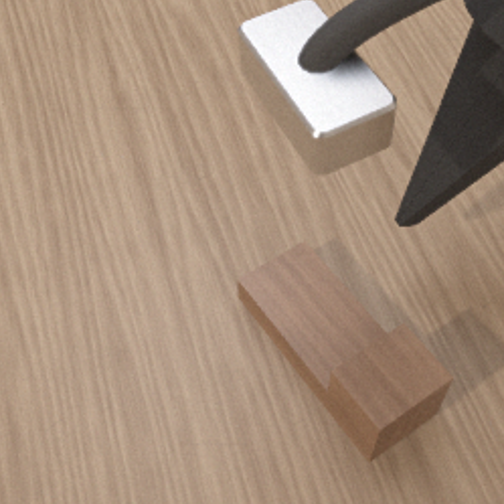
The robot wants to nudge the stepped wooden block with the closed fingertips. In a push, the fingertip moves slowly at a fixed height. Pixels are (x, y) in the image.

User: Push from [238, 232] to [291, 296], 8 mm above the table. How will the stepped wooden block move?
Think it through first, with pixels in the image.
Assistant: In the image, it goes mostly down.
The center of mass is at [348, 354]. Projected to the push's height, it's at [347, 360].
The push's line passes through the center of mass.
Pushing down, through the center of mass, slides it with almost no turn.
Answer: It slides along with almost no turn.
